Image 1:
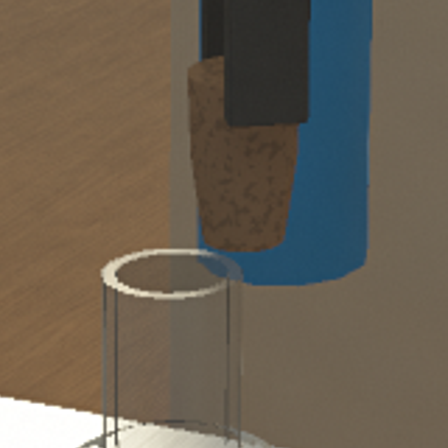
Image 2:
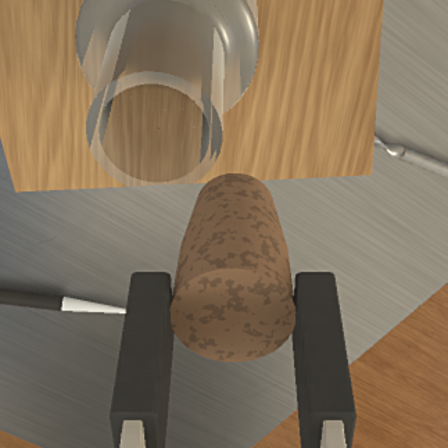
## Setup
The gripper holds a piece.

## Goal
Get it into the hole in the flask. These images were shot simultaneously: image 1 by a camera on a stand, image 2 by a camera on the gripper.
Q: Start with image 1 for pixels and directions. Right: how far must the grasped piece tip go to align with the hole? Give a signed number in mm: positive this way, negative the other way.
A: -15
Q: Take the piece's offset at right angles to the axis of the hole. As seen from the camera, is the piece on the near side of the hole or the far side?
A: far
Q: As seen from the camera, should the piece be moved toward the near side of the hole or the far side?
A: near
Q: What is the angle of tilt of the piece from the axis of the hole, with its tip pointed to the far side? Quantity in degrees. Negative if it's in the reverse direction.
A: 1
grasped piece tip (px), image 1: [243, 238]
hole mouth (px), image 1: [172, 272]
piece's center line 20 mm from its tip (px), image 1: [244, 148]
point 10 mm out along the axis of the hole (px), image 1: [172, 226]
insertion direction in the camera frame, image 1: [-0.04, 0.97, 0.22]
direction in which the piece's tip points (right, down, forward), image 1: [-0.04, 0.97, 0.24]
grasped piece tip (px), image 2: [235, 206]
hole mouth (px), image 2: [154, 135]
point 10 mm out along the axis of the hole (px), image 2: [150, 160]
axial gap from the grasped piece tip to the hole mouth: 0 mm
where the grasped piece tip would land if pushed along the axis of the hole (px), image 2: [235, 205]
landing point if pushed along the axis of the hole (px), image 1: [243, 239]
